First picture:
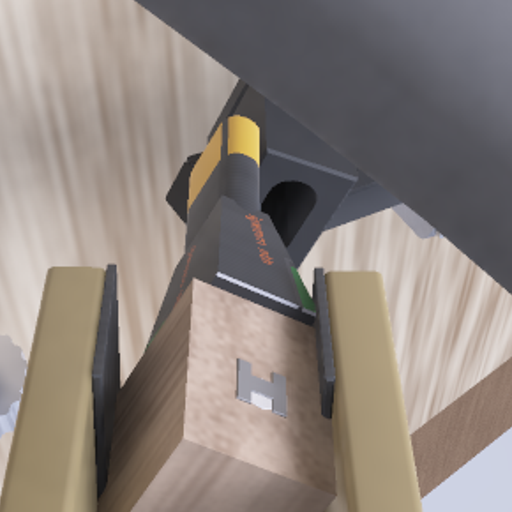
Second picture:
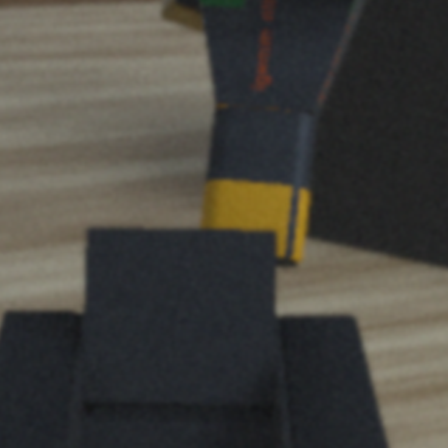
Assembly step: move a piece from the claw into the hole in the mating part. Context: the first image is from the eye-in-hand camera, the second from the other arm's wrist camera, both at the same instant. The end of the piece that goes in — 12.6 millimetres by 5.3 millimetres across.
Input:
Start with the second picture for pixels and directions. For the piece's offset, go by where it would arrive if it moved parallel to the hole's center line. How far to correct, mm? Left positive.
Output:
8 mm
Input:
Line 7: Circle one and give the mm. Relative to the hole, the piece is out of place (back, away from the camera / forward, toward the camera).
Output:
Back, away from the camera, 12 mm
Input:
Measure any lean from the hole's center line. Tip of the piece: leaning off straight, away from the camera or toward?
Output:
Toward
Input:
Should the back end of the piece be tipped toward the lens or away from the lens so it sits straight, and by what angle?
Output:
Toward the lens, 4°
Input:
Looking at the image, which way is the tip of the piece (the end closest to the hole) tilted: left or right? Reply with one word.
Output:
left
